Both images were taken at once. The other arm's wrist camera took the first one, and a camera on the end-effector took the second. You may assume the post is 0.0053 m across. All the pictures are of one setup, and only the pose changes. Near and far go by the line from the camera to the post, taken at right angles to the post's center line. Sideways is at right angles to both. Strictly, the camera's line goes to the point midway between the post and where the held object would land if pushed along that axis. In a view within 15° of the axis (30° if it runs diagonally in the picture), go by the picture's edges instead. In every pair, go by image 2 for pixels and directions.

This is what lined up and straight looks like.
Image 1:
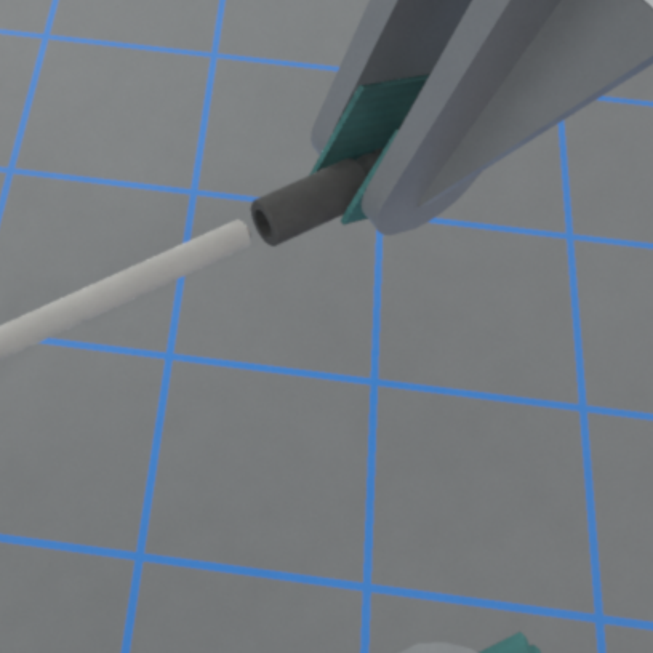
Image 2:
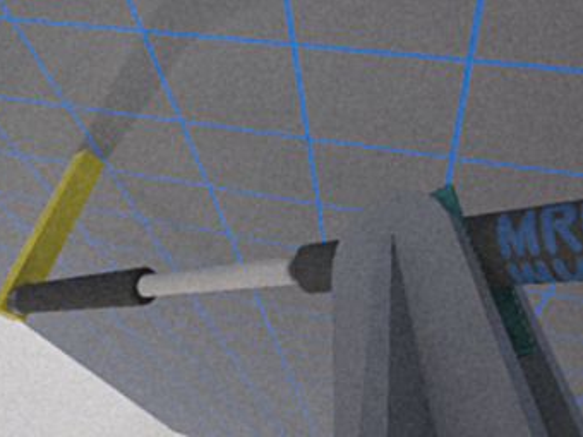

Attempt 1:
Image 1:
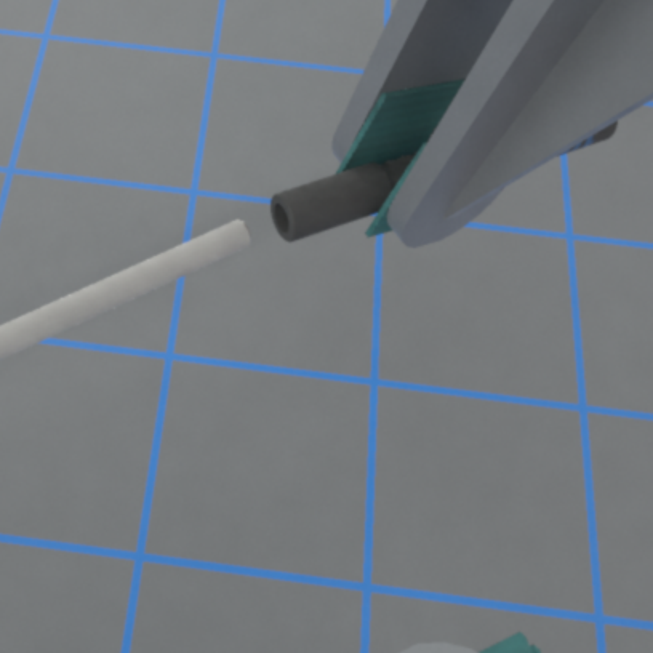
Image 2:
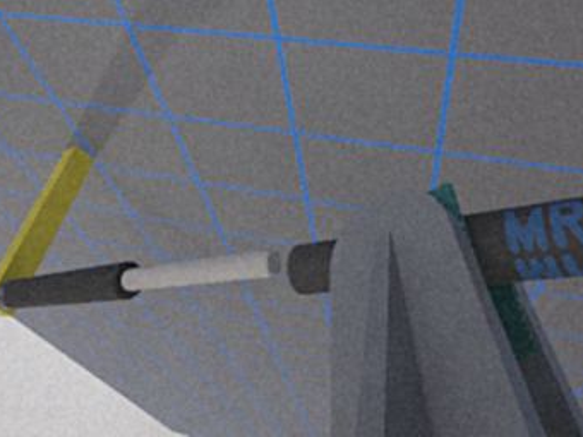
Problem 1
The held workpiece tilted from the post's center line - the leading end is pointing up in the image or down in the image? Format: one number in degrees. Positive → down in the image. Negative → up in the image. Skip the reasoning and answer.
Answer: 0
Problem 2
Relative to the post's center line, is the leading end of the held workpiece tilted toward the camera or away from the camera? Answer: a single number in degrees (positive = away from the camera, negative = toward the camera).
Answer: -6
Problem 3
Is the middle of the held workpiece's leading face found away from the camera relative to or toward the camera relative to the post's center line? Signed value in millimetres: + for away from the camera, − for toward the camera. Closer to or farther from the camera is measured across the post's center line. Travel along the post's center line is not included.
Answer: +1

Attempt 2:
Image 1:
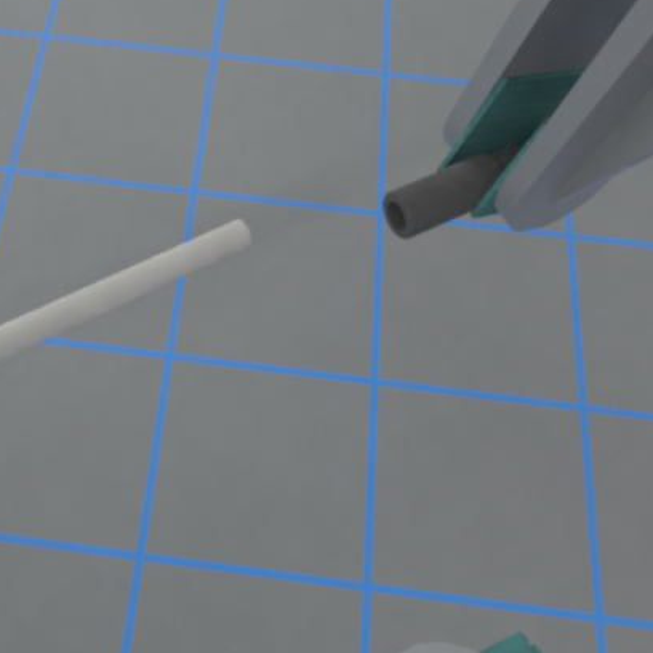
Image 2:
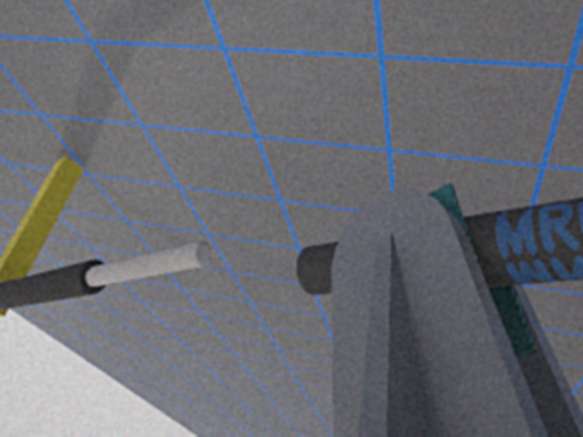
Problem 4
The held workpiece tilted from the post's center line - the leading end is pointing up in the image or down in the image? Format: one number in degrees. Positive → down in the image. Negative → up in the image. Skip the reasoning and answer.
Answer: -1
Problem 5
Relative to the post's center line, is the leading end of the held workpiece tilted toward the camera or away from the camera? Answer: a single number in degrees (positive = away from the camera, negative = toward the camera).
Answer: -2
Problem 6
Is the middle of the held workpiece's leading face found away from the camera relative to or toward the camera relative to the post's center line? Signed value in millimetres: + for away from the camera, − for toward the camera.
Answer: +9

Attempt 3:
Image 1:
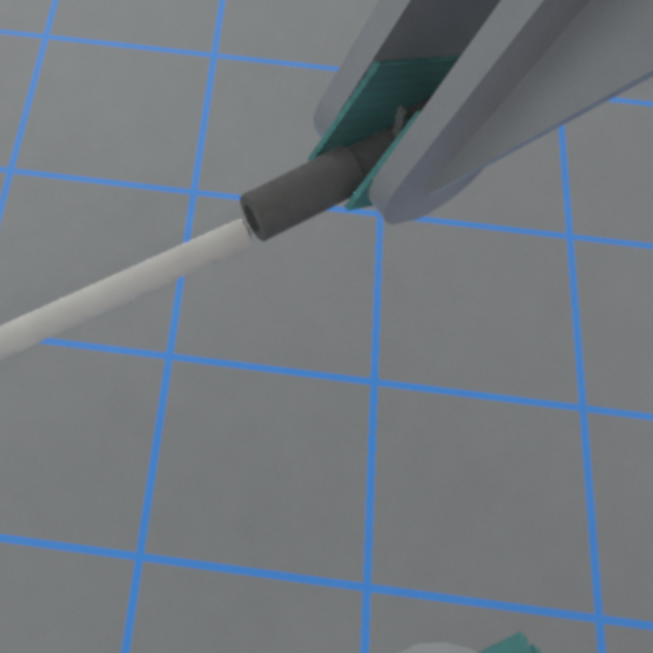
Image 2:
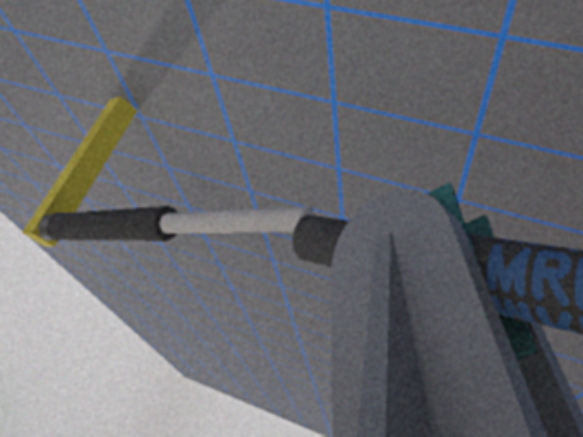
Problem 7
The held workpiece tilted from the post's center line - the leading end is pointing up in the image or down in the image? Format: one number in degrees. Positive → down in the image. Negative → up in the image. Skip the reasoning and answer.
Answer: -7
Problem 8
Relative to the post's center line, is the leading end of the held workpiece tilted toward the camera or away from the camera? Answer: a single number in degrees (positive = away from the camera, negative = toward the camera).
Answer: +2
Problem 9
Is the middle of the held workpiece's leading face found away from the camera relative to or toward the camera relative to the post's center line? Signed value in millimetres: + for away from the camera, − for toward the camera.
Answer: -2

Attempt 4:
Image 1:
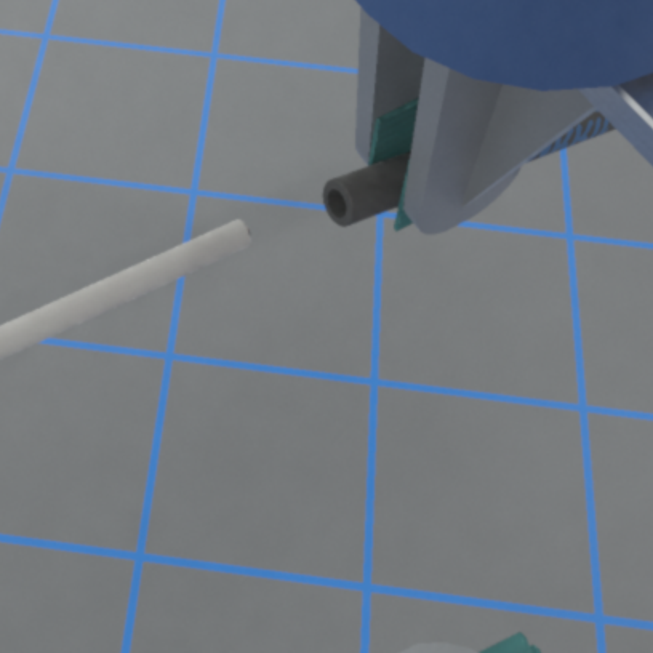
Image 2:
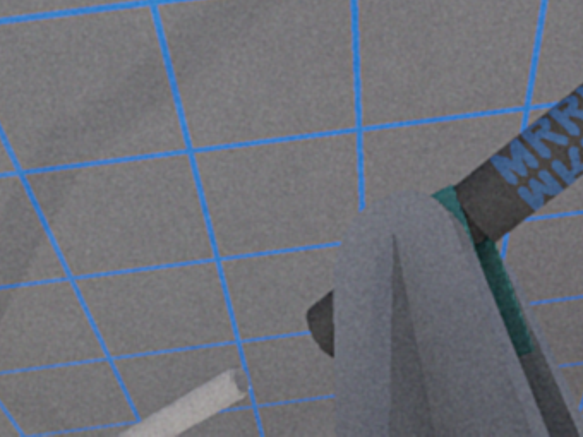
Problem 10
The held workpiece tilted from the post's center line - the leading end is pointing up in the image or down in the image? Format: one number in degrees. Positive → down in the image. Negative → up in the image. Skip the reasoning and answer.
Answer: +7
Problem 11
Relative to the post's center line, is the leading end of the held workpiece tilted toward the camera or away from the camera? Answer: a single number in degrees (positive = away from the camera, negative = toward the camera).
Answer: -5
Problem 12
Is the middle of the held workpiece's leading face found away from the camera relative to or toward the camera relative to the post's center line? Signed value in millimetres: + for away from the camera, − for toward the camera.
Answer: +2

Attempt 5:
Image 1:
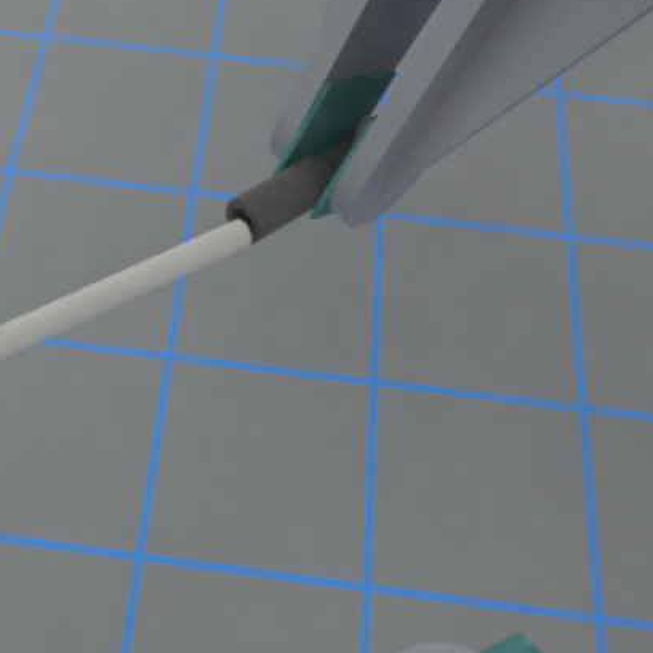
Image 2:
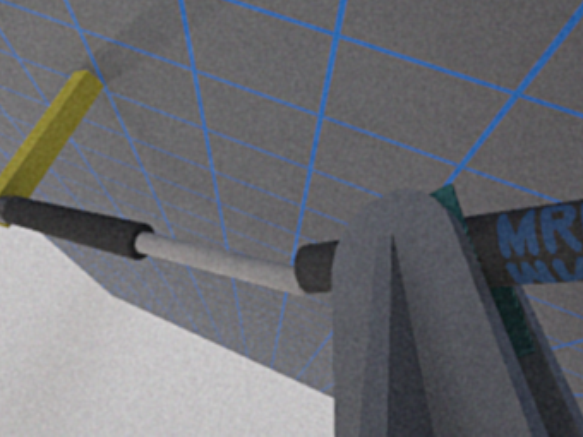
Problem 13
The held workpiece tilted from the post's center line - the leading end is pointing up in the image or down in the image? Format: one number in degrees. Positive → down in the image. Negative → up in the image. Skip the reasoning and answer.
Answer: +13
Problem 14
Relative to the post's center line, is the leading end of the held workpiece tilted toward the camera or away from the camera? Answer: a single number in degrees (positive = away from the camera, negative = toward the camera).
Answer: +8
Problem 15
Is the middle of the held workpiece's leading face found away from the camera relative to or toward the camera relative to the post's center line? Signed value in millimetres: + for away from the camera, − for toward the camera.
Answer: -3
